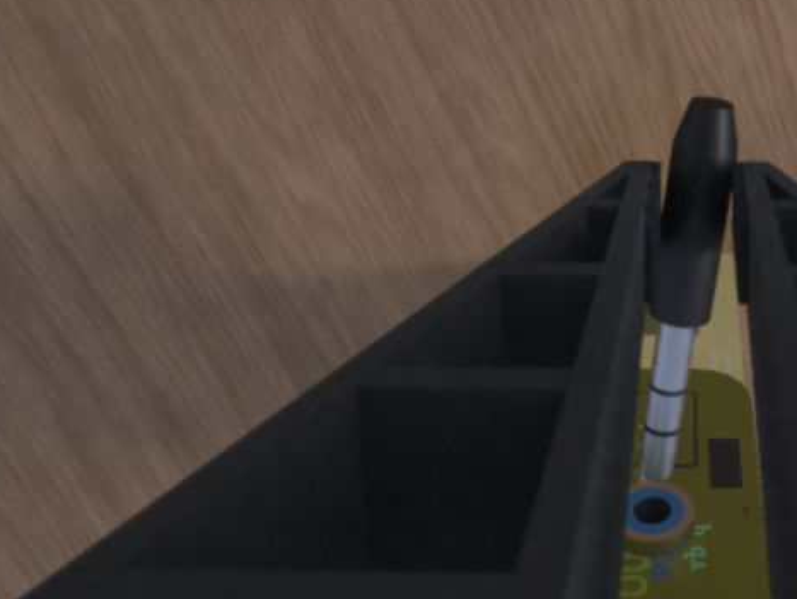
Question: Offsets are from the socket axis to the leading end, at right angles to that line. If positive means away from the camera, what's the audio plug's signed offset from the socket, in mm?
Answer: -5.0 mm
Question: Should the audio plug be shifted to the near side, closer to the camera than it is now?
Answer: No
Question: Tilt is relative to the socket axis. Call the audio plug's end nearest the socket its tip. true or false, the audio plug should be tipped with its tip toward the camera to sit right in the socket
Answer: false
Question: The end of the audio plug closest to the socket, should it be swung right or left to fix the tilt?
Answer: It should be swung right.
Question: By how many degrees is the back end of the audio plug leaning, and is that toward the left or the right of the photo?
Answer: 8°, toward the right.
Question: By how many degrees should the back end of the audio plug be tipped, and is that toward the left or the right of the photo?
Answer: 8°, toward the left.
